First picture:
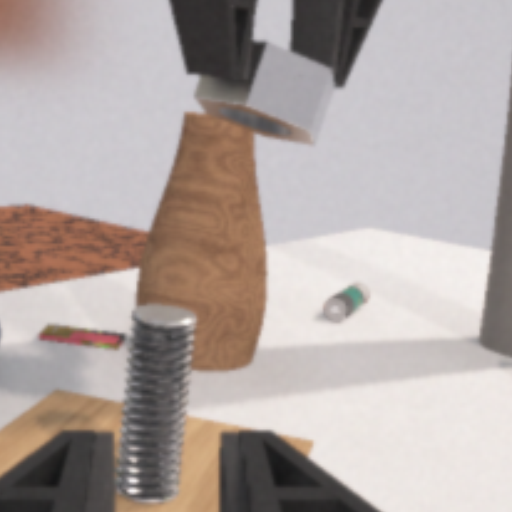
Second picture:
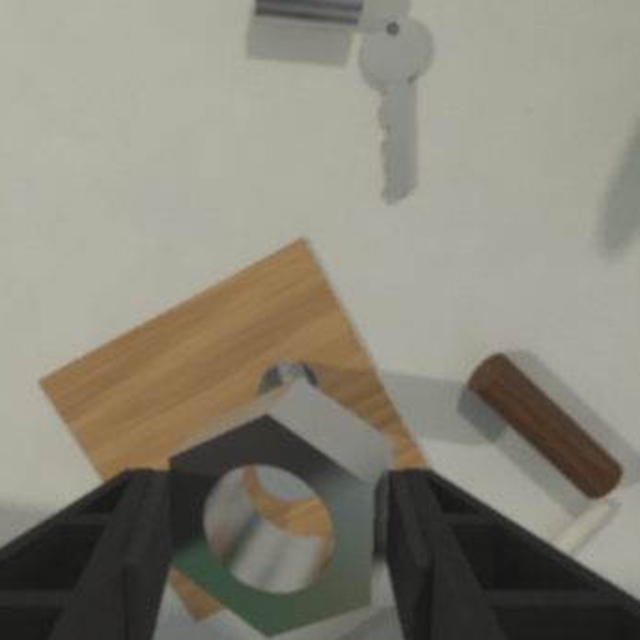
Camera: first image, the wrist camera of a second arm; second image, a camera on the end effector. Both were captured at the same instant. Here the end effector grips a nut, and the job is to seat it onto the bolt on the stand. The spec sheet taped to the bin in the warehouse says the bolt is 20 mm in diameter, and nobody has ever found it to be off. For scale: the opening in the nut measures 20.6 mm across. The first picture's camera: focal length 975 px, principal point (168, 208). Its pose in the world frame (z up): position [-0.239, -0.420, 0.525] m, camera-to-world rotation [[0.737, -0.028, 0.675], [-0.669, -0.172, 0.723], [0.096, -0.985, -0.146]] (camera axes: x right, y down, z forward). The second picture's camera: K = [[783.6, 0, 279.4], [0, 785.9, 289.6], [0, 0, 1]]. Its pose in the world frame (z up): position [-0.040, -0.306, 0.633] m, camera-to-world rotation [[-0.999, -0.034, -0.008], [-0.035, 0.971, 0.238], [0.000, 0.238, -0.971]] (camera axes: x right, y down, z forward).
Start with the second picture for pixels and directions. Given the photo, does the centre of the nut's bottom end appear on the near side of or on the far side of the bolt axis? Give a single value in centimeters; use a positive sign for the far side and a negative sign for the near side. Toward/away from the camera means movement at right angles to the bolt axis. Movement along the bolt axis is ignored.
-2.7
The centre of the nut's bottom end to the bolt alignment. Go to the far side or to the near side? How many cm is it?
Far side, 2.7 cm
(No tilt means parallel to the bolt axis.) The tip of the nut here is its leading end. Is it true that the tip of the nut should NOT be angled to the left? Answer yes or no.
no
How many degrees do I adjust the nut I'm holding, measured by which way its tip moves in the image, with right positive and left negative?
-18.0°
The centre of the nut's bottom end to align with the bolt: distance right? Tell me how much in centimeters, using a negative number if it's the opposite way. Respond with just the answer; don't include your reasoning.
-0.1
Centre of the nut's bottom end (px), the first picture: (255, 122)
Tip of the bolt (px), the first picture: (164, 312)
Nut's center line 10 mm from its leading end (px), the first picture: (267, 87)
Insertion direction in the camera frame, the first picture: [-0.10, 0.98, 0.15]
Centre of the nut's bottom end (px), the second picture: (299, 480)
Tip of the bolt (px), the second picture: (292, 467)
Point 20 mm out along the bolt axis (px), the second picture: (293, 508)
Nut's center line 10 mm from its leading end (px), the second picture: (281, 508)
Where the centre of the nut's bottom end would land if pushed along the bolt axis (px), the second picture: (293, 364)
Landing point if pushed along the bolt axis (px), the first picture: (231, 337)
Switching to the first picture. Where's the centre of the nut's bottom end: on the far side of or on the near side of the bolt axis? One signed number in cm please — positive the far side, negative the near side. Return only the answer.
-1.9
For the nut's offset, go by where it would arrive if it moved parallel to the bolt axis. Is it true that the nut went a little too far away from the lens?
No
